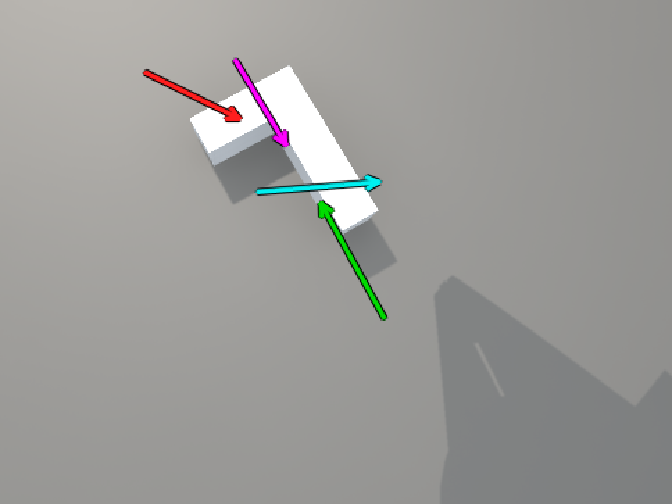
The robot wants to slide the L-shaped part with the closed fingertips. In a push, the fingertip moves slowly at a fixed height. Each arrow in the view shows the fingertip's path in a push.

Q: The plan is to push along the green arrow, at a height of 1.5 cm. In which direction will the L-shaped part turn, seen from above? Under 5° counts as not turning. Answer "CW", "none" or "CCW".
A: none
